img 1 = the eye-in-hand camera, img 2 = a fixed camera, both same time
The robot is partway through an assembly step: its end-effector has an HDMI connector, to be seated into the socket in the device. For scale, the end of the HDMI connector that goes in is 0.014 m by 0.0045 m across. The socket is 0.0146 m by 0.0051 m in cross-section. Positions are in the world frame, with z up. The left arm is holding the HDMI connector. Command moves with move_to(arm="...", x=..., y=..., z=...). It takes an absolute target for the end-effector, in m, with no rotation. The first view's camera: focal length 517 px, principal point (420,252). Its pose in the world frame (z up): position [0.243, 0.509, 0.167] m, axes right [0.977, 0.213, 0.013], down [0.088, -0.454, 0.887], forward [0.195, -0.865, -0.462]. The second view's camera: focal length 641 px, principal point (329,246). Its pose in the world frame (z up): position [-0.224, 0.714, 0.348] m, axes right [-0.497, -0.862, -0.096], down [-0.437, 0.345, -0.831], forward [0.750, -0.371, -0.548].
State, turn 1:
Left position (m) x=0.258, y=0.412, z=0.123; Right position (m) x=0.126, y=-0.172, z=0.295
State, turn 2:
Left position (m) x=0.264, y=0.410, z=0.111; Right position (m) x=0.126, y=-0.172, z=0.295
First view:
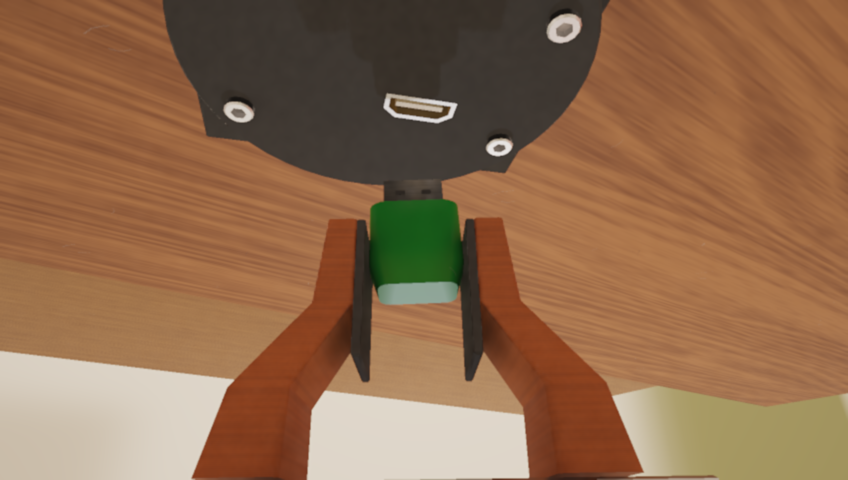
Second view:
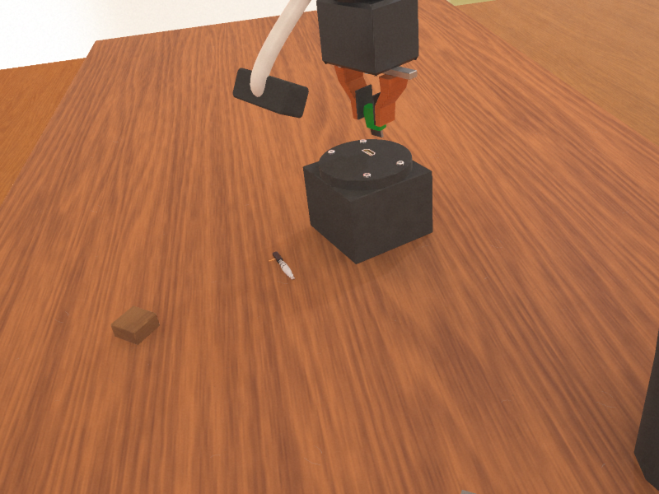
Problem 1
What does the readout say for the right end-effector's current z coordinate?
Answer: 0.295

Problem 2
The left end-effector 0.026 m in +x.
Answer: move_to(arm="left", x=0.290, y=0.410, z=0.111)
